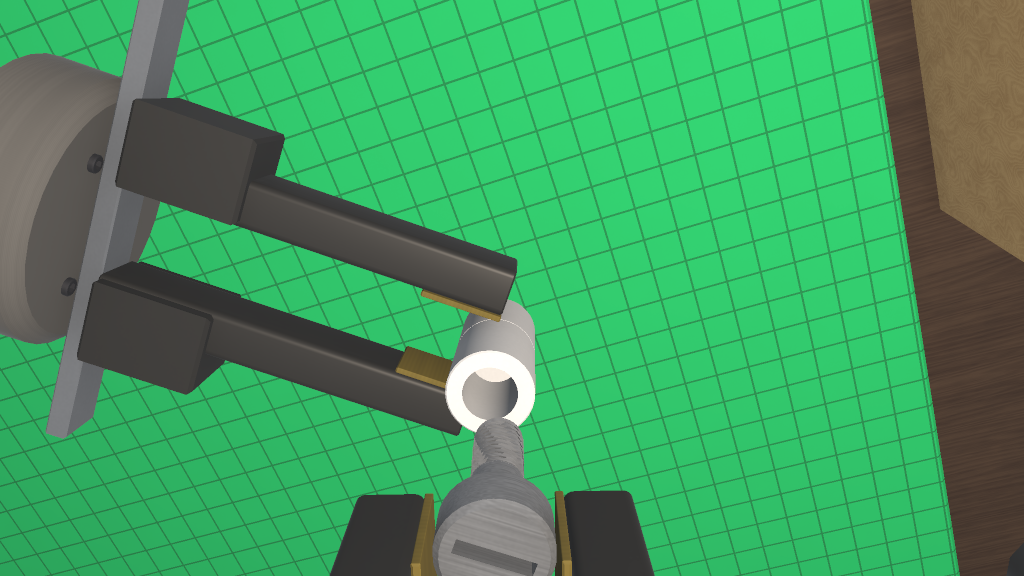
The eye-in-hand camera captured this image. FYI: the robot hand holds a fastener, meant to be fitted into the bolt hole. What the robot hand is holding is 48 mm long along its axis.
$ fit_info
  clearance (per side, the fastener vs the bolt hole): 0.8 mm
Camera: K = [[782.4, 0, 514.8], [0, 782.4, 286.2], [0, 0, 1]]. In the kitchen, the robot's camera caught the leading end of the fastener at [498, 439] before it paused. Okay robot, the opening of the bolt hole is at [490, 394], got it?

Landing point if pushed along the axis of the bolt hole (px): [499, 433]
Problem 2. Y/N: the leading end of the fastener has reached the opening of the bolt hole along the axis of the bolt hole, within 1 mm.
No
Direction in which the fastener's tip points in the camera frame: [0.00, -0.26, 0.96]
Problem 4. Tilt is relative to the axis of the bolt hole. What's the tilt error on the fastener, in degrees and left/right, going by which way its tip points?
2° left
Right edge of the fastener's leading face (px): [522, 441]
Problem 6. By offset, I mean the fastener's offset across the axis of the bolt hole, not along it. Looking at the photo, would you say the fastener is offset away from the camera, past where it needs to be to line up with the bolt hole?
Yes
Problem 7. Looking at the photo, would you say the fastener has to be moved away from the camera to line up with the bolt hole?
No
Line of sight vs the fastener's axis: 26 degrees
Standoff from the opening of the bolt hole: 3.4 mm
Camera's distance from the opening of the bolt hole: 19.0 cm
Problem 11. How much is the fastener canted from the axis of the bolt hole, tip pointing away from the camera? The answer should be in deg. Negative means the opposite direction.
-1
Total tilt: 2 degrees
